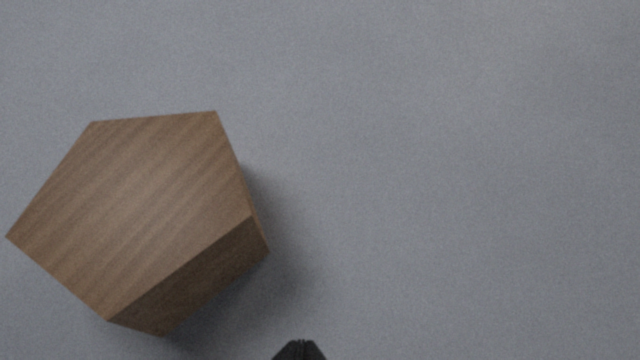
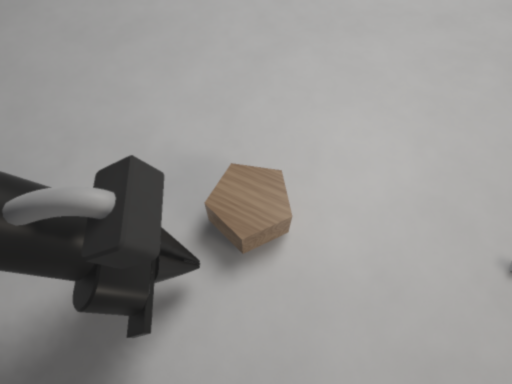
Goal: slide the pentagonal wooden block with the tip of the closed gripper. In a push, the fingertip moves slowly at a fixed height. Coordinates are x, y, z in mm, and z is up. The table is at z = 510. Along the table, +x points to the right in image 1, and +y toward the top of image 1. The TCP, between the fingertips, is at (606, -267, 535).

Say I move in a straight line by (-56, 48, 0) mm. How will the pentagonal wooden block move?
It slides along with almost no turn.

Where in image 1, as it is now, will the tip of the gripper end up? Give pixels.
(154, 210)
